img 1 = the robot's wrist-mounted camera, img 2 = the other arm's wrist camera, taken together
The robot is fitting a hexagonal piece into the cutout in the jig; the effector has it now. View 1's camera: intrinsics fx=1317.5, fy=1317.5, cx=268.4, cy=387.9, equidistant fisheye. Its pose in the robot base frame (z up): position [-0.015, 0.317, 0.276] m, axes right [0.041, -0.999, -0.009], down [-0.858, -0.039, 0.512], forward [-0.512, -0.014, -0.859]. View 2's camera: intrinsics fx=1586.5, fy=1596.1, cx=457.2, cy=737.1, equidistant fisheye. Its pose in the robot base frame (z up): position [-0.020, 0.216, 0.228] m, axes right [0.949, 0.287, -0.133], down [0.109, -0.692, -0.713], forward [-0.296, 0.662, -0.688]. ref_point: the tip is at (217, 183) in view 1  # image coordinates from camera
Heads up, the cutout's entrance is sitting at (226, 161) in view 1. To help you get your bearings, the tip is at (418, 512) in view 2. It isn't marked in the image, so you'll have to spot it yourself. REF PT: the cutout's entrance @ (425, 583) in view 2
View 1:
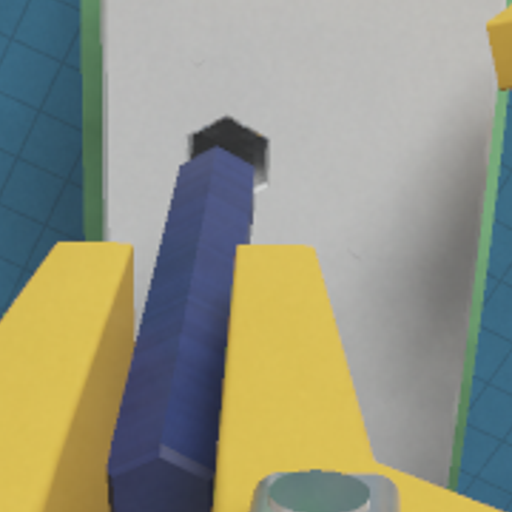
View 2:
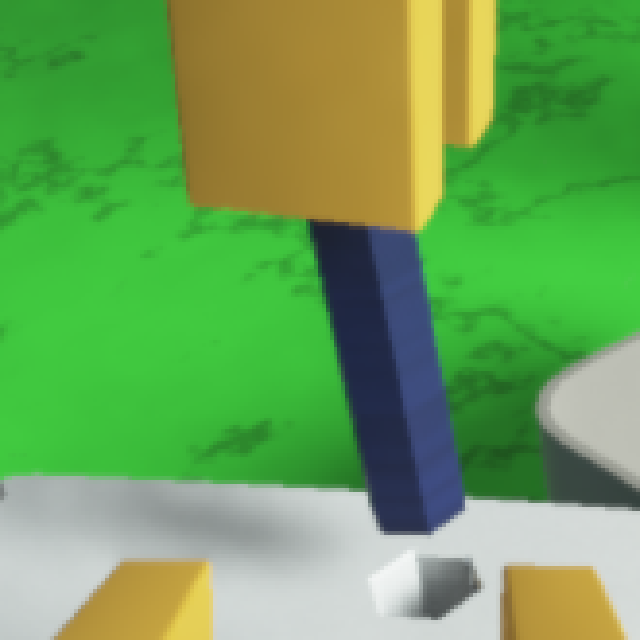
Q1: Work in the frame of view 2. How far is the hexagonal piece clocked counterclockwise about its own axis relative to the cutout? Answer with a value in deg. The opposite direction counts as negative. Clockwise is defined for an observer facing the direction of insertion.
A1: 1.3

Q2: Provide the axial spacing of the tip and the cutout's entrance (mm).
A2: 7.6

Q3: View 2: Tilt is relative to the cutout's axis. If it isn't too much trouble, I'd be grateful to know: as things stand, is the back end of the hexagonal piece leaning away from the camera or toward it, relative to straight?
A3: Away

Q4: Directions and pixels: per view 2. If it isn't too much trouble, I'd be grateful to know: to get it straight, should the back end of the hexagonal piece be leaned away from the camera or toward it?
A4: Toward

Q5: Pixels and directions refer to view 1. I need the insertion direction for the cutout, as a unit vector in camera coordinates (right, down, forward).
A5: [0.01, -0.51, 0.86]

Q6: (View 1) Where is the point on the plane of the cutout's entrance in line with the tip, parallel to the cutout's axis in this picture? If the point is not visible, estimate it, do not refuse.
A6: (220, 158)

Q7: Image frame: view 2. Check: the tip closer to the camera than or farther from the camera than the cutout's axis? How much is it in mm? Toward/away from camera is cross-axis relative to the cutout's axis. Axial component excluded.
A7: 0.4 mm farther

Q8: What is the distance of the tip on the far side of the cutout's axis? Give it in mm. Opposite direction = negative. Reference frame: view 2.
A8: 0.4

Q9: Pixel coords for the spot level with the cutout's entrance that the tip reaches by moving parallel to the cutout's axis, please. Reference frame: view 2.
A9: (431, 579)

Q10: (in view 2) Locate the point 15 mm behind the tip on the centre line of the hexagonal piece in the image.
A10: (389, 366)

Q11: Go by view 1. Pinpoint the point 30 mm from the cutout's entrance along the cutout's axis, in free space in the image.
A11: (213, 278)

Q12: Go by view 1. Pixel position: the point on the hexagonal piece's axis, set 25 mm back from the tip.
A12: (197, 294)

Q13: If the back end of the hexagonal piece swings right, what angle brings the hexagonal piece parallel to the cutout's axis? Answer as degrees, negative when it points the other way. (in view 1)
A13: 1.5
